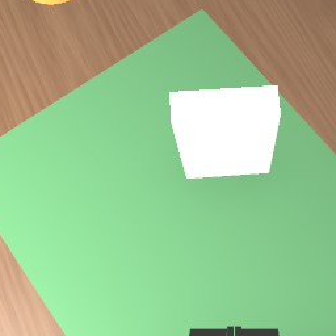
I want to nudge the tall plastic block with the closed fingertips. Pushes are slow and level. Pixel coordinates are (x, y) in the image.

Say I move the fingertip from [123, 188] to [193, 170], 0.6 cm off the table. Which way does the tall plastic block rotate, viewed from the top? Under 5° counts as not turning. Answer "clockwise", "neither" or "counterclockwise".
neither
